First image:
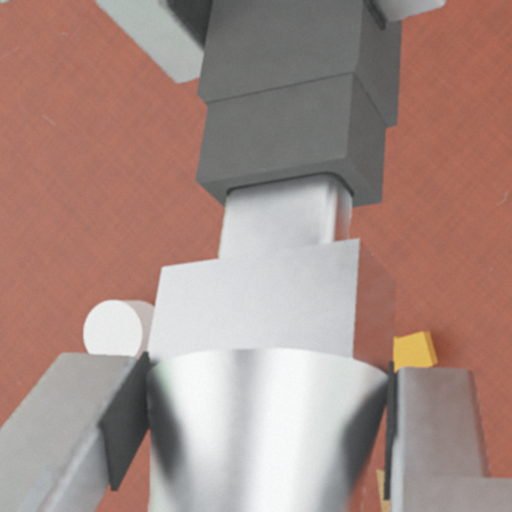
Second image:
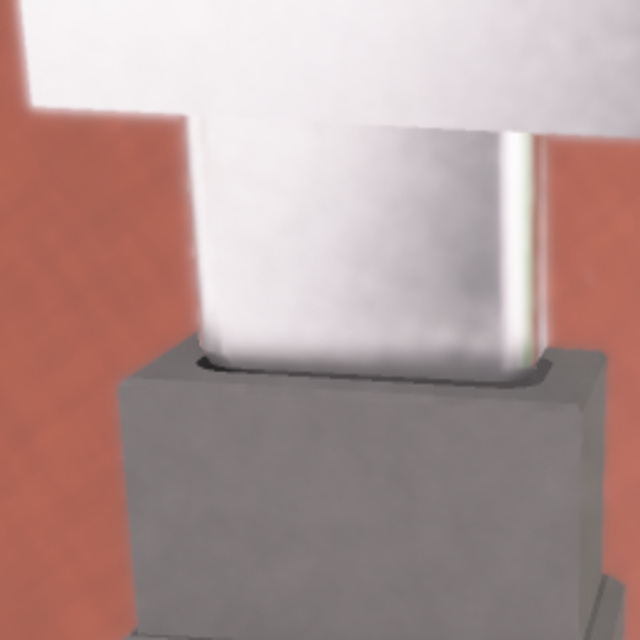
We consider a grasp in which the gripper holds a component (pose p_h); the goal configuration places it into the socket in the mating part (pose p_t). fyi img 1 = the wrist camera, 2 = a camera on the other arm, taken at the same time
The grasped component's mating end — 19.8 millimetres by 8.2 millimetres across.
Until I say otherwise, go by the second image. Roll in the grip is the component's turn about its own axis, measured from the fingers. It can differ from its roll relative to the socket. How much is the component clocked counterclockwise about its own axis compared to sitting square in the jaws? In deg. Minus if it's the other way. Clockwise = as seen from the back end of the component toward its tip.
22

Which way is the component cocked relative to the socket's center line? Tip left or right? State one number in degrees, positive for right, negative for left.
0

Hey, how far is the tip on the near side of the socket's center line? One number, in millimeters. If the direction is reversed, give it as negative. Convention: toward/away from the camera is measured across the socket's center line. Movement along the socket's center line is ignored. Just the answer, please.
0.1

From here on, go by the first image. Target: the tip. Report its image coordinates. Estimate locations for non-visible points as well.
(289,194)

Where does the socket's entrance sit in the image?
(290,193)

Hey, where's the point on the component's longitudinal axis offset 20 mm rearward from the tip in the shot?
(277,308)

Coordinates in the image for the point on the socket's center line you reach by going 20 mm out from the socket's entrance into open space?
(277,308)

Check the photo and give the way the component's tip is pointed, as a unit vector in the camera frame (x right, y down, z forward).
[0.02, -0.90, 0.43]

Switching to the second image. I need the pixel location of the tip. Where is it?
(377,359)

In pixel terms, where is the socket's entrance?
(378,362)

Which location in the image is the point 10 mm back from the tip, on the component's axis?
(372,188)

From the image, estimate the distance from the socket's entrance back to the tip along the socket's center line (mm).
0.2

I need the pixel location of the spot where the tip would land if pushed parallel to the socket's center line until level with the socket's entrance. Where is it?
(378,363)

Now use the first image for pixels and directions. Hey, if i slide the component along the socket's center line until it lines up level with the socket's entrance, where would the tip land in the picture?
(289,193)

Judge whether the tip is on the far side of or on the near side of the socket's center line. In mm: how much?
0.1 mm to the near side
